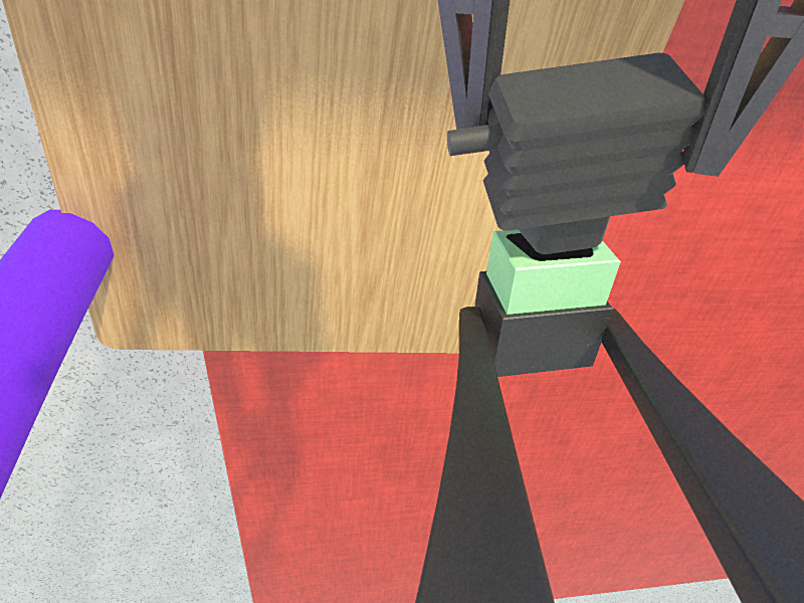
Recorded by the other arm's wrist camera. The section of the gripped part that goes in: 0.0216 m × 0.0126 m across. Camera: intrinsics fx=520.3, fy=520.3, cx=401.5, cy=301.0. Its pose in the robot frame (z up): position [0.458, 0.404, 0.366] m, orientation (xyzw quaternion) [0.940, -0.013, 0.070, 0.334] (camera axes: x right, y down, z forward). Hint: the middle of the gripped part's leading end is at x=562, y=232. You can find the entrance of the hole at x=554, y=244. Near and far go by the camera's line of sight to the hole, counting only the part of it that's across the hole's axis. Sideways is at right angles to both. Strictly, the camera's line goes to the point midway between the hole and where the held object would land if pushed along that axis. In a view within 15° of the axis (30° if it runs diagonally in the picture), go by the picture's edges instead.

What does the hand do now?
Swing the gripped part's rear end 15° away from the viewer, pivoting on its tip. Roll it 4° anticlockwise, as seen from its rear end. Shift the gripped part 1.0 mm to the left and 1.7 mm away from the viewer. Then guide it straight in.
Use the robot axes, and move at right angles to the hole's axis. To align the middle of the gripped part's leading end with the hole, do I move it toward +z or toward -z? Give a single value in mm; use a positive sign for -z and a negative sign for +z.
2.0
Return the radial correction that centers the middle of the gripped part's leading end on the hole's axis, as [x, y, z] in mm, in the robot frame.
[-0.1, 0.0, -2.0]
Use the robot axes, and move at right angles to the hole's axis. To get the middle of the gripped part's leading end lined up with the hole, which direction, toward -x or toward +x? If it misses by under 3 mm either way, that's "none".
none
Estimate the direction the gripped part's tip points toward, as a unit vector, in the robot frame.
[0.14, -0.97, -0.22]
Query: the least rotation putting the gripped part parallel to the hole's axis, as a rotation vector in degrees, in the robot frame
[-13, 0, -8]
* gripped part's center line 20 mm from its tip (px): x=577, y=164
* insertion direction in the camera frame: [-0.02, 0.78, 0.63]
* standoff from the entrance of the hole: 4.7 mm
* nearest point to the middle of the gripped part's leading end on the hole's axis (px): x=558, y=228
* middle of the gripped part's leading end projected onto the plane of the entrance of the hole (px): x=558, y=249
